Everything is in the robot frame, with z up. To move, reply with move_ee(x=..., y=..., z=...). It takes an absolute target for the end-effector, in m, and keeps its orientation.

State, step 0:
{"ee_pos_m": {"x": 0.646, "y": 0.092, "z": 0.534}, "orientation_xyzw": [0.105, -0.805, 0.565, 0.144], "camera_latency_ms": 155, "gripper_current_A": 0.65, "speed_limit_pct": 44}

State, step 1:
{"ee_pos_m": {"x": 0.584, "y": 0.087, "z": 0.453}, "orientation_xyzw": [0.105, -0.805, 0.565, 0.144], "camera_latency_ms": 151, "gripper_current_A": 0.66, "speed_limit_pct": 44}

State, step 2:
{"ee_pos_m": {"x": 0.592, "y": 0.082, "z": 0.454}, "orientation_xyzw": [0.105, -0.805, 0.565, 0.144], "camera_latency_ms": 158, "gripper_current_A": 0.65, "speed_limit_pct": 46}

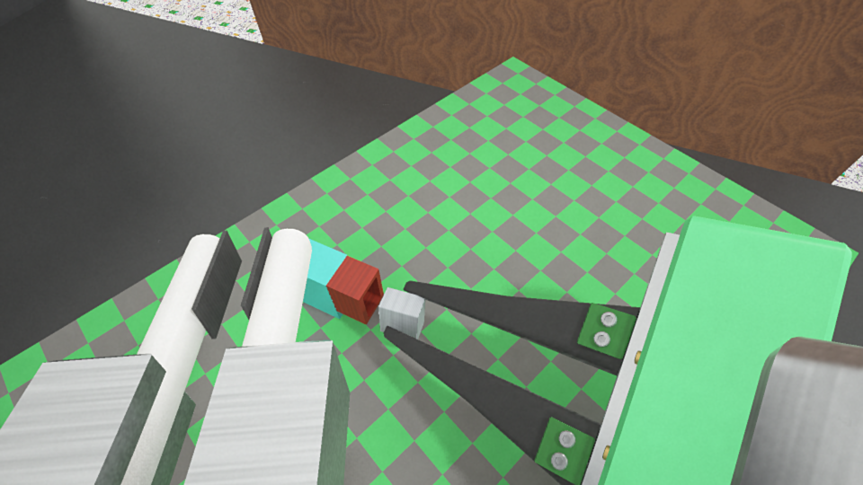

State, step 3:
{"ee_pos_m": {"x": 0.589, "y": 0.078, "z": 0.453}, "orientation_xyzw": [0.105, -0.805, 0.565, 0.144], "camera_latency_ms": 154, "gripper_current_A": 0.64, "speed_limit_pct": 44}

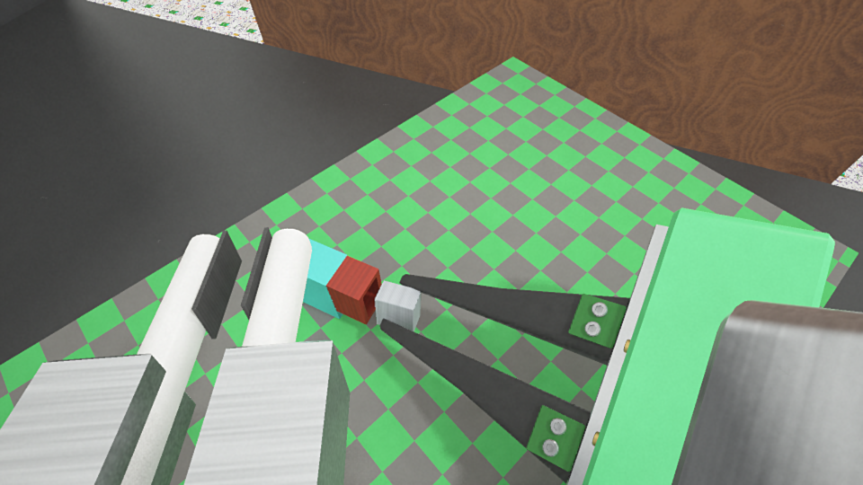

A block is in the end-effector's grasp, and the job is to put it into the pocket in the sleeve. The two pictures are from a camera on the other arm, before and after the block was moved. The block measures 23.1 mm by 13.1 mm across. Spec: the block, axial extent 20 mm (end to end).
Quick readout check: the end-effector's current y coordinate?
0.078 m

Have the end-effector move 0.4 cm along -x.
move_ee(x=0.585, y=0.078, z=0.453)
